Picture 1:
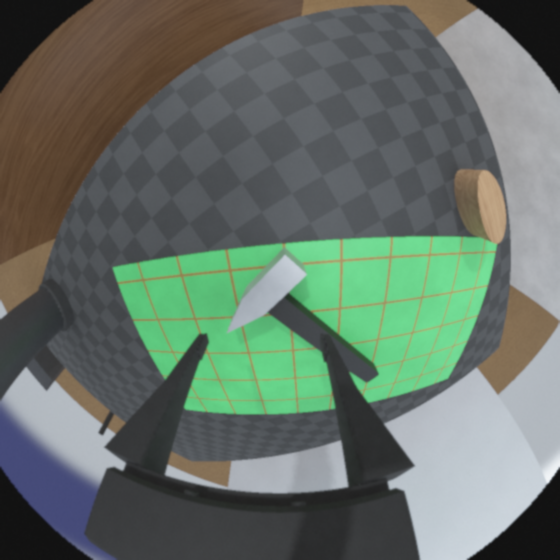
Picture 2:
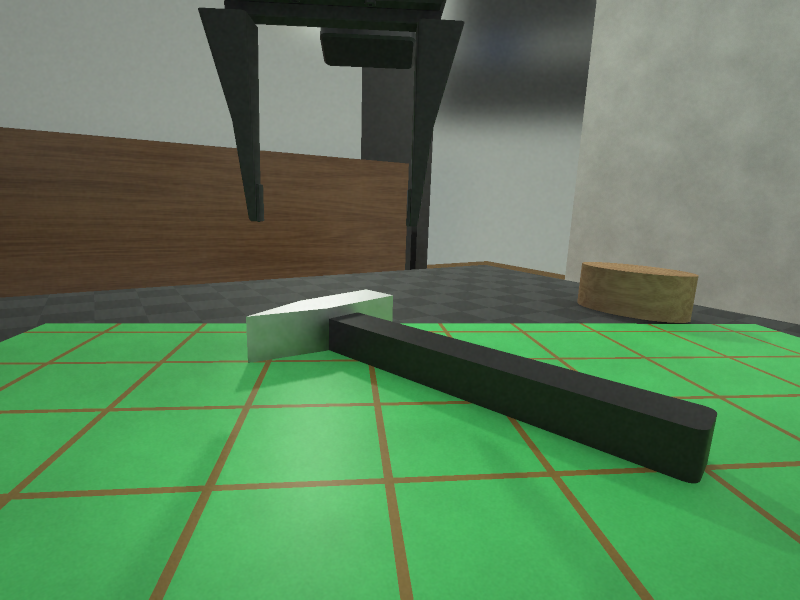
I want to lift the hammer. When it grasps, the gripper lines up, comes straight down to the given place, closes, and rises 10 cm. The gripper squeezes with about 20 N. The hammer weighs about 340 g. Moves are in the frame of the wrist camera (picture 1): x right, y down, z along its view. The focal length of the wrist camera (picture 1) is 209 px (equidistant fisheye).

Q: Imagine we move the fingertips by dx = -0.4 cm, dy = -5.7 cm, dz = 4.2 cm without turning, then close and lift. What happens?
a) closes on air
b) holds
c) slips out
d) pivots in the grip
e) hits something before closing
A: c

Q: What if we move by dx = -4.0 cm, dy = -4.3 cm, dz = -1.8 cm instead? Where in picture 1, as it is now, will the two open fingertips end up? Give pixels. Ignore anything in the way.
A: [142, 273] and [254, 271]

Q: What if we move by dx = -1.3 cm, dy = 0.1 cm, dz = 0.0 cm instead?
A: [191, 336] and [300, 339]
